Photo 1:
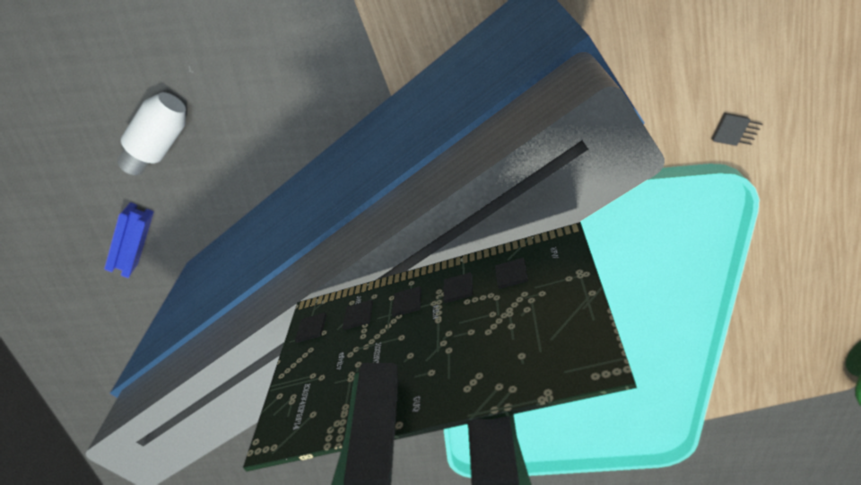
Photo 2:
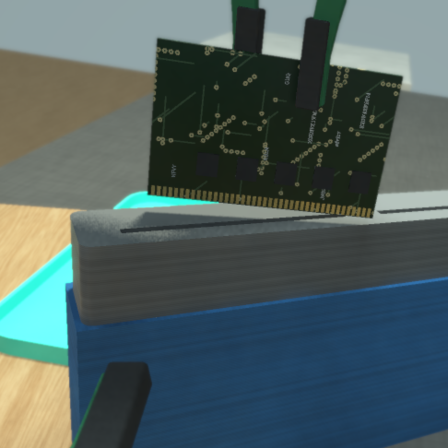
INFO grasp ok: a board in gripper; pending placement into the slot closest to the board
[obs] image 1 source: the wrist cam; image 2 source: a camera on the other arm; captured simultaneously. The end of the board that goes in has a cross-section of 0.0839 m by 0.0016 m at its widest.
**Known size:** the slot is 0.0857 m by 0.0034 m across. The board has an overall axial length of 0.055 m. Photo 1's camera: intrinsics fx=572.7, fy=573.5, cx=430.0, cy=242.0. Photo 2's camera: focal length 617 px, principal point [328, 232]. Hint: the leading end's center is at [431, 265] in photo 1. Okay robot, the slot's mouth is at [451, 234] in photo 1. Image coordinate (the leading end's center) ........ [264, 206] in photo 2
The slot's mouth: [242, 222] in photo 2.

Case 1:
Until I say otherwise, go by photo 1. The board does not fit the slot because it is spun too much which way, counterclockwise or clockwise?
clockwise
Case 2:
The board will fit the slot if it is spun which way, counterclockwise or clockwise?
counterclockwise
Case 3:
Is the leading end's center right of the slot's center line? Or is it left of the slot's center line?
left
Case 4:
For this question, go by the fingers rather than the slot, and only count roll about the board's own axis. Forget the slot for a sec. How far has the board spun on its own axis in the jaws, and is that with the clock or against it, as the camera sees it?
21 degrees against the clock
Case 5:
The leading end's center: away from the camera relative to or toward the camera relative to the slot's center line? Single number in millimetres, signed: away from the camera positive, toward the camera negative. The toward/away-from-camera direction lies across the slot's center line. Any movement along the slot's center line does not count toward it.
+7.0
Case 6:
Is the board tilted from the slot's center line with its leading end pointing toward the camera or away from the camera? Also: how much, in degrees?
toward, 1 deg
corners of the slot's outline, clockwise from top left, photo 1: [337, 305], [581, 140], [587, 150], [345, 312]
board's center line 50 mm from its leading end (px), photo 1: [425, 412]
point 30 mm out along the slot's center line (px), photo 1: [456, 304]
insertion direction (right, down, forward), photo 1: [-0.01, -0.56, 0.83]
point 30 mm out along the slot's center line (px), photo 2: [248, 143]
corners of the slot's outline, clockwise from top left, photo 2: [120, 229], [341, 213], [345, 216], [122, 233]
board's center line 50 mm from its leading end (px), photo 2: [283, 71]
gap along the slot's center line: 4.8 mm
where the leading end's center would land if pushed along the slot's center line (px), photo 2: [262, 218]
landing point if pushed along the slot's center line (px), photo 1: [431, 255]
